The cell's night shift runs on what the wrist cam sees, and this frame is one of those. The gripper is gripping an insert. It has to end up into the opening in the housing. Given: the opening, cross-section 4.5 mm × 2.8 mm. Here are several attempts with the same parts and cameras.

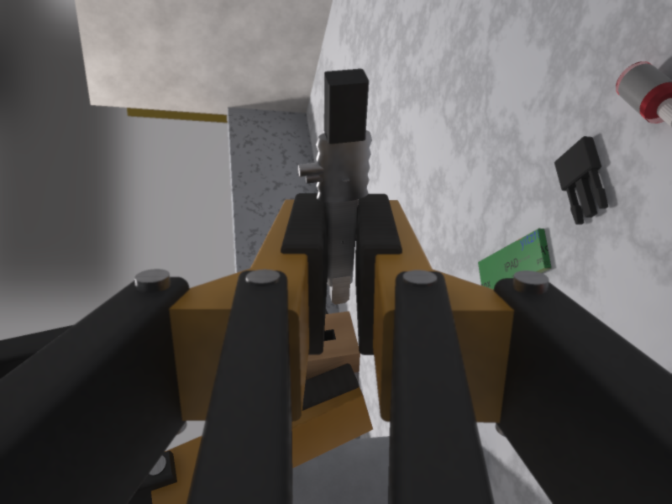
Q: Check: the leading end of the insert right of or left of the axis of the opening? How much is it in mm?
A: right, 3.5 mm
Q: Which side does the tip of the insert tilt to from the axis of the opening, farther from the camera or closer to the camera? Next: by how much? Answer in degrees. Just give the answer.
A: 0°
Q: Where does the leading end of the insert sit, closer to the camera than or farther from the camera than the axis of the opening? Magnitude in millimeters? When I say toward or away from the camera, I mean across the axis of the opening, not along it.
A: farther, 3.7 mm
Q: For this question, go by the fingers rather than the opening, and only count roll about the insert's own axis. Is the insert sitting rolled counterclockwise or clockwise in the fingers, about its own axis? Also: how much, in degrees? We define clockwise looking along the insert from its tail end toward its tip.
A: counterclockwise, 12°
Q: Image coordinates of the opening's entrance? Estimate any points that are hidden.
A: [325, 335]

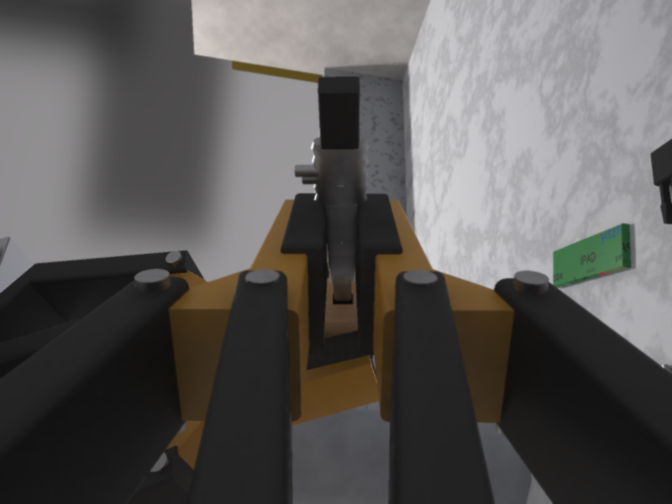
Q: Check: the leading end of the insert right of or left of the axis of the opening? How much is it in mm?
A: 0.0 mm
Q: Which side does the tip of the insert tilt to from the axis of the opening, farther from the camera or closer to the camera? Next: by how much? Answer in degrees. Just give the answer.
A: 0°
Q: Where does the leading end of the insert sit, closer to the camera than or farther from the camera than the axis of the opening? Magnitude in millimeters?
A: 0.0 mm
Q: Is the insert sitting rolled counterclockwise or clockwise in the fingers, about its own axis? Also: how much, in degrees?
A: 0°
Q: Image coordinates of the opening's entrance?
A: [342, 299]

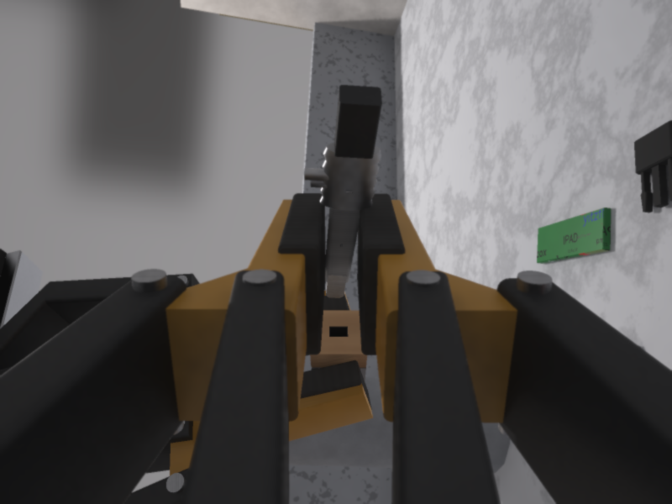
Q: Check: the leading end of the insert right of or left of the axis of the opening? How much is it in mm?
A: left, 1.0 mm
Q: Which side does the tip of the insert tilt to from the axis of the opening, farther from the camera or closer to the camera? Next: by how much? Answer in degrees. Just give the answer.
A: closer, 2°
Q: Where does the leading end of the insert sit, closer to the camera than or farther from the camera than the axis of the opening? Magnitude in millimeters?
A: farther, 0.5 mm
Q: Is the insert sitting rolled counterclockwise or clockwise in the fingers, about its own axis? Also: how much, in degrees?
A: 0°
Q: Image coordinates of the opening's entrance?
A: [338, 331]

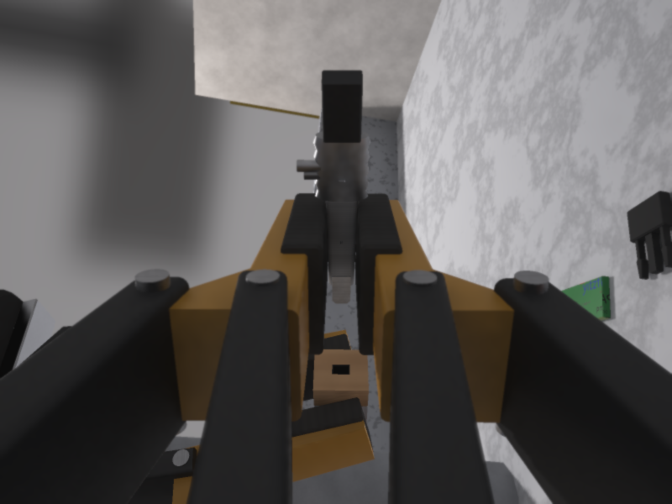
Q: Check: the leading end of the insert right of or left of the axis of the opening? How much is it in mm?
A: 0.0 mm
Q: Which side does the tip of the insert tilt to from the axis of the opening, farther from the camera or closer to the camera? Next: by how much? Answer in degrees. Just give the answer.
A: 0°
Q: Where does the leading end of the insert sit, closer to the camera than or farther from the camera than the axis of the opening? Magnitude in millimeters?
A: 0.0 mm
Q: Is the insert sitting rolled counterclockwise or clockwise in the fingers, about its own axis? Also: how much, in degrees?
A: 0°
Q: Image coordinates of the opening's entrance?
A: [341, 369]

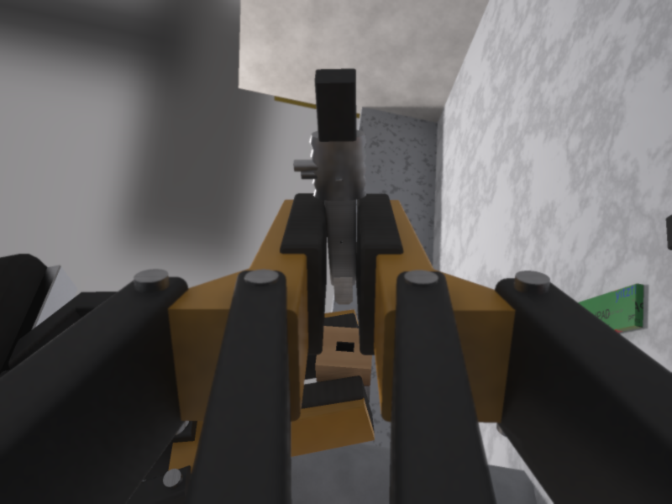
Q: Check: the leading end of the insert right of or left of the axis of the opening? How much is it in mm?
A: left, 0.3 mm
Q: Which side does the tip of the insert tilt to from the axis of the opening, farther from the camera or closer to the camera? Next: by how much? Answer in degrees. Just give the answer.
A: closer, 1°
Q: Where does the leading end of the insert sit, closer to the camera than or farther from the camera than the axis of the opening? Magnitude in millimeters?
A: closer, 3.9 mm
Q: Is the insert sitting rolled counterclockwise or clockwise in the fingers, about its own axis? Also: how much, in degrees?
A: clockwise, 1°
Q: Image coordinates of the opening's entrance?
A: [345, 346]

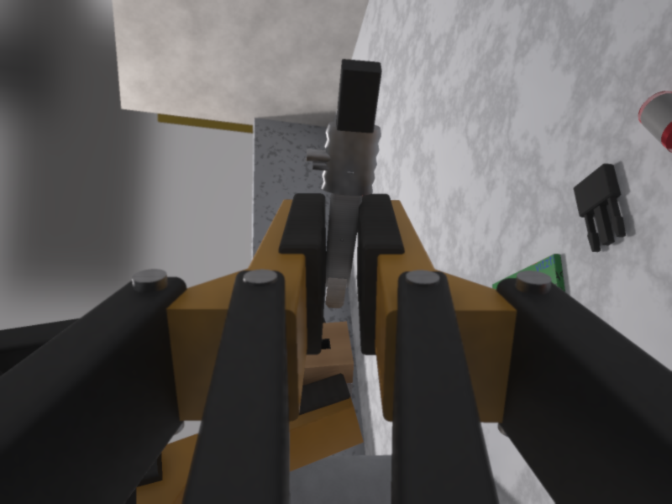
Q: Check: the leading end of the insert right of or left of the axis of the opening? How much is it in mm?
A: right, 3.2 mm
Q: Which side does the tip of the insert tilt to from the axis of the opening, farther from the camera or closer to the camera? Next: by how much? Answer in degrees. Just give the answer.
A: closer, 4°
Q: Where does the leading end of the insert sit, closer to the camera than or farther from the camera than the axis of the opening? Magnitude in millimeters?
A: farther, 3.1 mm
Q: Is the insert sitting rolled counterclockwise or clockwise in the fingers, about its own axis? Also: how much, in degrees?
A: 0°
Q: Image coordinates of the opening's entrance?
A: [320, 344]

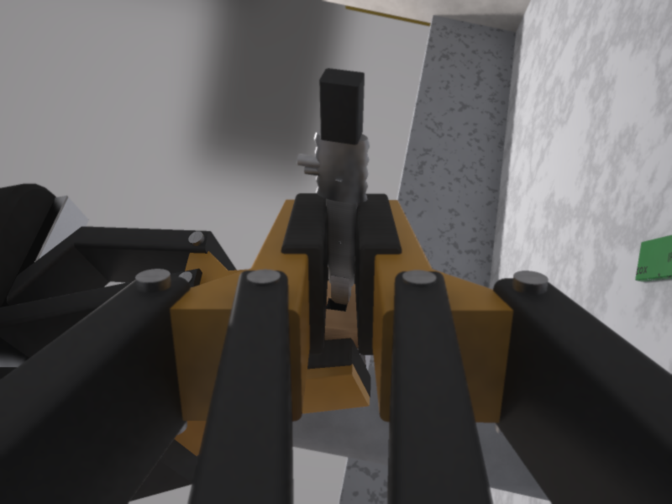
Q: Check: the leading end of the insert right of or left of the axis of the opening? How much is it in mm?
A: right, 1.1 mm
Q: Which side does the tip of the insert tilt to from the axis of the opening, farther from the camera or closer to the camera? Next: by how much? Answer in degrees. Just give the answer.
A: closer, 7°
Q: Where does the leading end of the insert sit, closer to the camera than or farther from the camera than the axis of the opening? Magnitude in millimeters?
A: closer, 0.1 mm
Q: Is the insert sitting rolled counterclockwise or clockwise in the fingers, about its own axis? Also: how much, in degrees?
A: clockwise, 14°
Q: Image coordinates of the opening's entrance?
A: [337, 304]

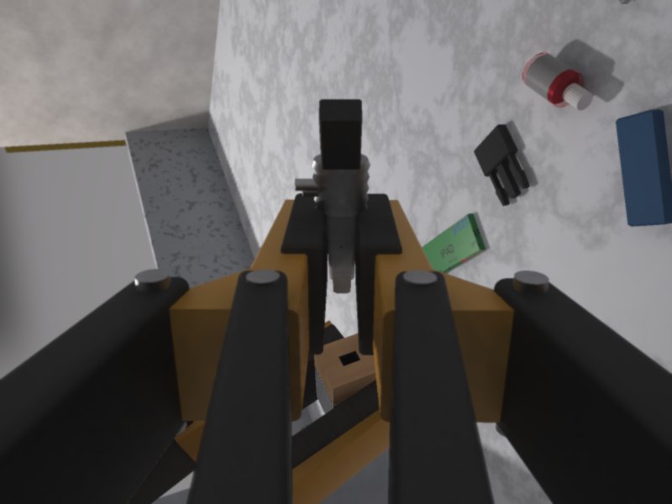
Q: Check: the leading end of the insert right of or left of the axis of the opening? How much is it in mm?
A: left, 2.1 mm
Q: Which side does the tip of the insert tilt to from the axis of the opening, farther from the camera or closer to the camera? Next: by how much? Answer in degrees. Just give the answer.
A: farther, 12°
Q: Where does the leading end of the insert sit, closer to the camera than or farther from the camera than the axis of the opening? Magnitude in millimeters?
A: farther, 6.1 mm
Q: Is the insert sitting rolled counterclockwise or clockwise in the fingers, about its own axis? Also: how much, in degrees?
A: 0°
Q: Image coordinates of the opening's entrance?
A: [349, 358]
